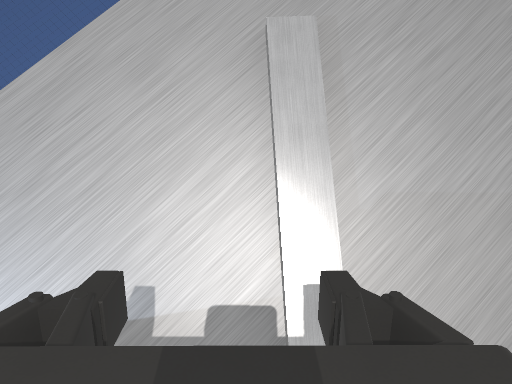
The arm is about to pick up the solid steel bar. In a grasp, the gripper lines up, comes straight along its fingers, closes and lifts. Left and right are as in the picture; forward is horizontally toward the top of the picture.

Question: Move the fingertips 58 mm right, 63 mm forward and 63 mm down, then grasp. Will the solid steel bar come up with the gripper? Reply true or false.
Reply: true
